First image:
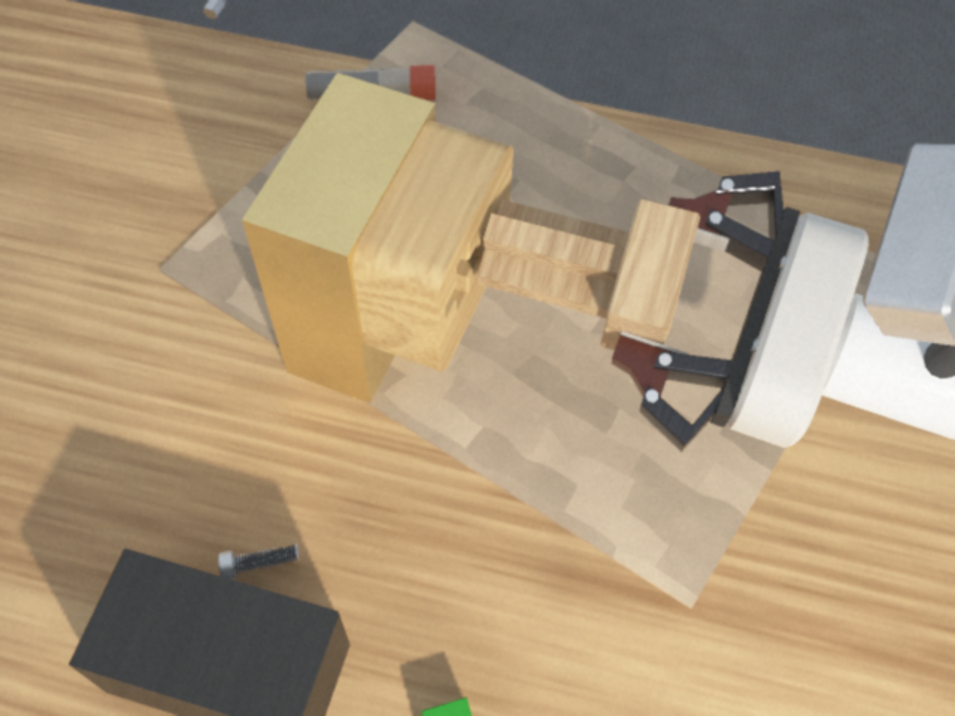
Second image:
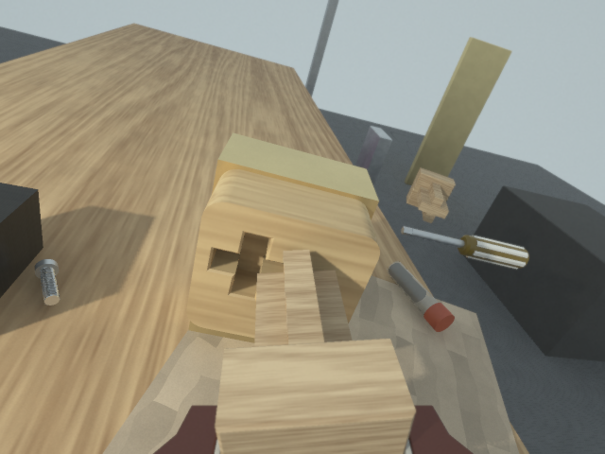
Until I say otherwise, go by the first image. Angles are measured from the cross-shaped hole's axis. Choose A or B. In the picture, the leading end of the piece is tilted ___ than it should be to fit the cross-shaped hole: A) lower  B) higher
A
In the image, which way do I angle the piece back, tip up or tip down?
Tip up
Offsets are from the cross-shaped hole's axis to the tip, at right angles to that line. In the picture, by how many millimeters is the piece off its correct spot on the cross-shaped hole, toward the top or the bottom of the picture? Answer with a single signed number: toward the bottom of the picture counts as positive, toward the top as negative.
-18.1 mm
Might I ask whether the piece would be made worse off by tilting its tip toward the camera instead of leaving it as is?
Yes
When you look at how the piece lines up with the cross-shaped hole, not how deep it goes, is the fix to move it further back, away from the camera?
No
